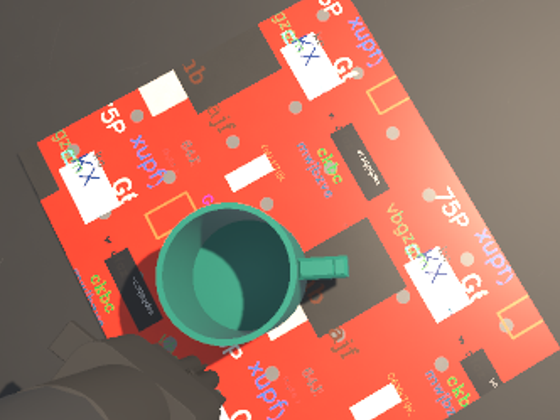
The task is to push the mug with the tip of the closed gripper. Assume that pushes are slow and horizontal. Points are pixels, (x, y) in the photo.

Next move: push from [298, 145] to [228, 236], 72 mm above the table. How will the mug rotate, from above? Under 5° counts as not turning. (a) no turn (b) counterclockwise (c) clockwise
b
